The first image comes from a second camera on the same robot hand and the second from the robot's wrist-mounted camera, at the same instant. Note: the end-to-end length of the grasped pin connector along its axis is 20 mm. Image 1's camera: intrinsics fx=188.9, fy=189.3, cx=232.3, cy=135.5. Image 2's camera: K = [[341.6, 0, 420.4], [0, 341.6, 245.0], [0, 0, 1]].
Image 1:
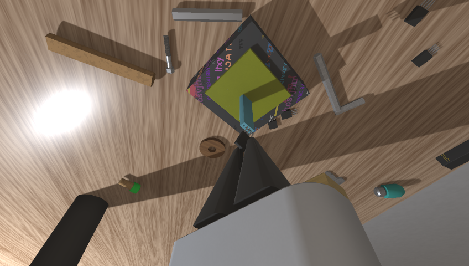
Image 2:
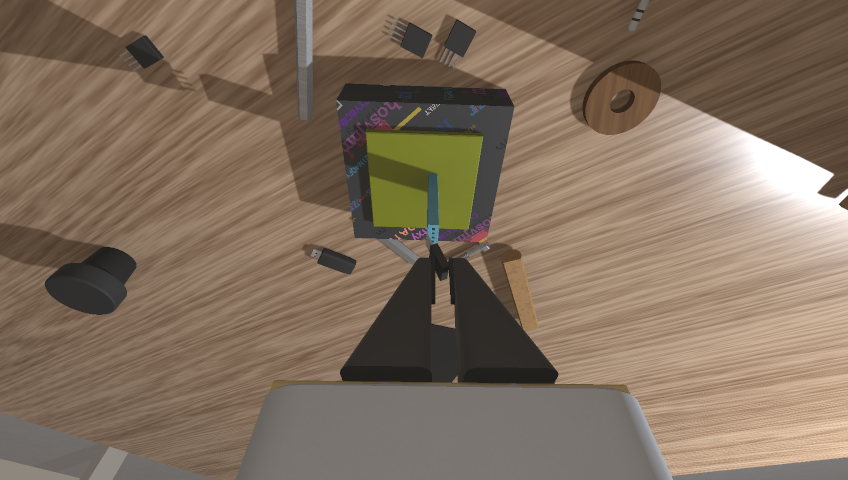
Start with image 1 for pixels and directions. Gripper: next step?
Tilt the grasped pin connector's back end 27° right and 7° towards the camera, pivoting on its tip. Twist it 2° clockwise, as seen from its back end. Shift the grasped pin connector 2.9 mm left and 1.3 mm away from the camera. Then push it straight in.
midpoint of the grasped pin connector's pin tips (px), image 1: (250, 129)
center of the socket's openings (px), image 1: (247, 128)
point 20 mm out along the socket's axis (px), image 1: (248, 145)
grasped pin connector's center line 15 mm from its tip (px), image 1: (243, 142)
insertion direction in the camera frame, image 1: [0.02, -0.67, 0.74]
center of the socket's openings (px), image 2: (432, 235)
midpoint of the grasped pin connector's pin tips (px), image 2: (426, 238)
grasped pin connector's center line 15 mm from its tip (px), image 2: (439, 264)
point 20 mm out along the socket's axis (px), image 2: (433, 265)
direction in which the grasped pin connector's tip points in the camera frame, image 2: [-0.39, -0.76, 0.52]
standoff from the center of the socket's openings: 3.5 mm
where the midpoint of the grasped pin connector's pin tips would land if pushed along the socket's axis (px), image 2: (426, 233)
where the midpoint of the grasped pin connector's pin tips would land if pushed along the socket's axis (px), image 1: (250, 126)

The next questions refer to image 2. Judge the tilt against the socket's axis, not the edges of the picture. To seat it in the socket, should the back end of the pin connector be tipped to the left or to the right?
left

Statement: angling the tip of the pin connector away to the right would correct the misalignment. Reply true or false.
true
